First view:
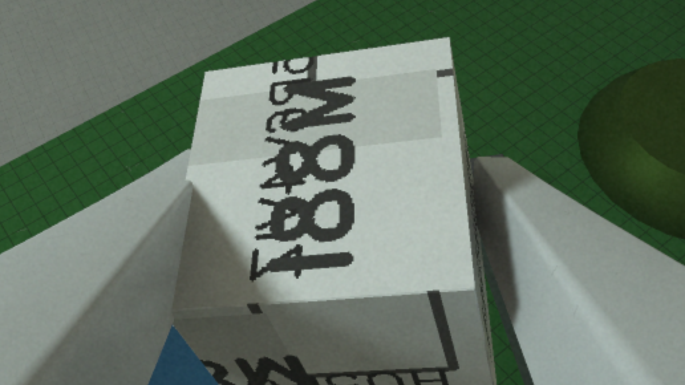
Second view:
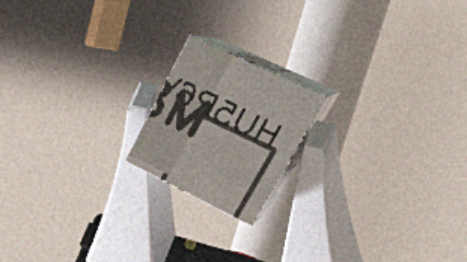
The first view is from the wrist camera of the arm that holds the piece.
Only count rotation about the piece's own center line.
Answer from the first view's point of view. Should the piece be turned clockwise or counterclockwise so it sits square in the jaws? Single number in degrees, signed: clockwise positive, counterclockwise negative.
13
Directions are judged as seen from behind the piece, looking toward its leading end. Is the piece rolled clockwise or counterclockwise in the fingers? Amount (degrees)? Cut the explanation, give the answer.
13° counterclockwise
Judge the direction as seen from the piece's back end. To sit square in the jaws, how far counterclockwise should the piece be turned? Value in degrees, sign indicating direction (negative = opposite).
-13
